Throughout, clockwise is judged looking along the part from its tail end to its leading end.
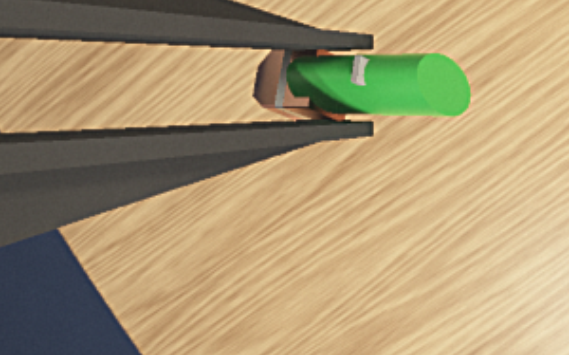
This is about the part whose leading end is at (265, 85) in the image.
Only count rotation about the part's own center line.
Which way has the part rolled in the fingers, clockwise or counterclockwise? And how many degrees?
Clockwise, 15.3 degrees
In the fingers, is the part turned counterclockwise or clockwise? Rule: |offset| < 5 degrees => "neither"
Clockwise
